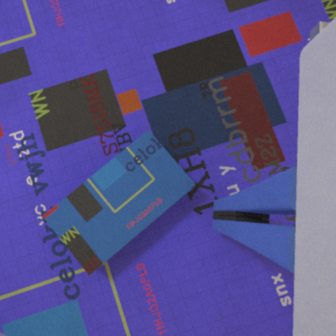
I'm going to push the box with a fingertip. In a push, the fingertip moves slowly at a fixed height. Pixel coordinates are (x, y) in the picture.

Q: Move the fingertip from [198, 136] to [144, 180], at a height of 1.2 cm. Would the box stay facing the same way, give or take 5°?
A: Yes.
